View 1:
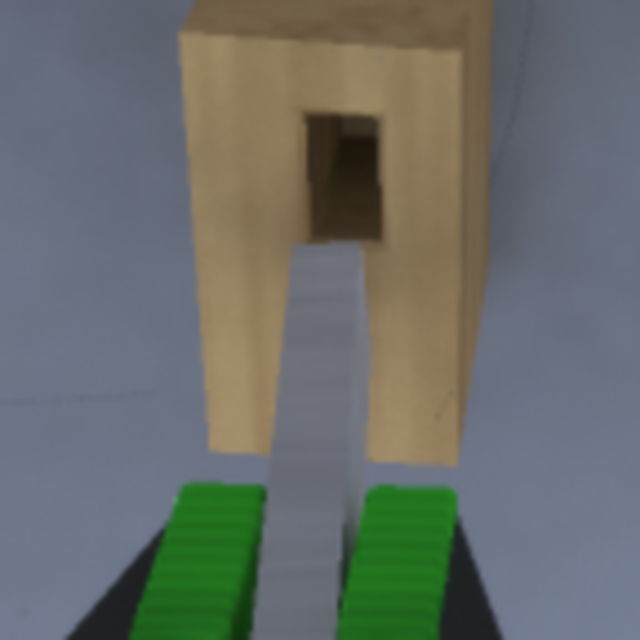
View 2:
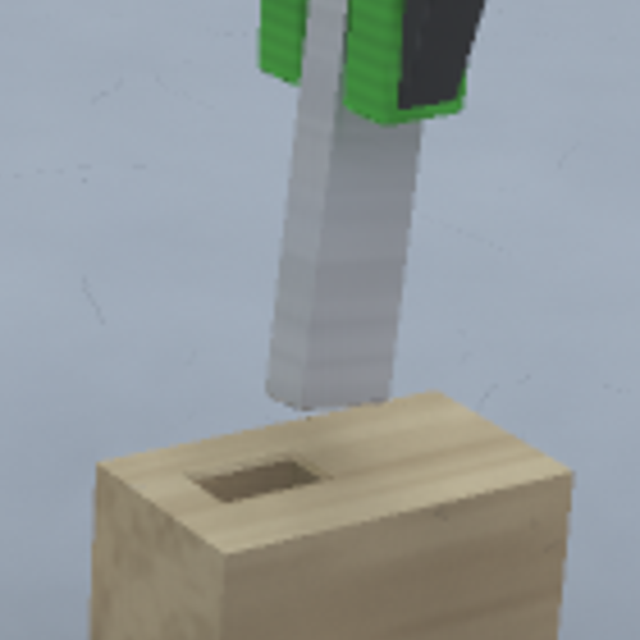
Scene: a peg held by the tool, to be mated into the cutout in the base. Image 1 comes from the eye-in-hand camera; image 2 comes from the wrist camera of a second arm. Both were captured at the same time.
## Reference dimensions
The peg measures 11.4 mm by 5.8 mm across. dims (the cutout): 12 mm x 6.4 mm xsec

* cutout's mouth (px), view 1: (343, 181)
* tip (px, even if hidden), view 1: (333, 293)
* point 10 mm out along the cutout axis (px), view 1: (327, 234)
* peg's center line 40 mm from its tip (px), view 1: (308, 618)
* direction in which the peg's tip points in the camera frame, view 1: [-0.08, -0.68, 0.73]
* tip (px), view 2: (326, 401)
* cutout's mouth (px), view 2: (259, 476)
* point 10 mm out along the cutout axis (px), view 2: (264, 383)
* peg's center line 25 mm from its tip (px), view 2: (355, 156)
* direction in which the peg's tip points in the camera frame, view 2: [-0.12, 0.97, 0.21]
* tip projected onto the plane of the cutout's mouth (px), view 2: (322, 463)
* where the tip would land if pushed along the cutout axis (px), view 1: (343, 257)

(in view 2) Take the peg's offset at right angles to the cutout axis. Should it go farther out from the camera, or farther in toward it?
Farther in toward the camera, 4.2 mm.

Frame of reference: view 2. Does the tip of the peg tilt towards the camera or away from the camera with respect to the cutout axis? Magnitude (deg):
towards, 8°

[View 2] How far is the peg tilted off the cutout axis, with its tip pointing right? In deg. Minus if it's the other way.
-3

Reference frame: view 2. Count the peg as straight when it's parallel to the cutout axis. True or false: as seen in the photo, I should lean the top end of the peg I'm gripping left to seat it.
True

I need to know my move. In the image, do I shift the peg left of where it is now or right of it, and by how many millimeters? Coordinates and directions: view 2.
Left of it, 6.2 mm

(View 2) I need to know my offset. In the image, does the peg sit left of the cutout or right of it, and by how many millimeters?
Right of it, 6.2 mm
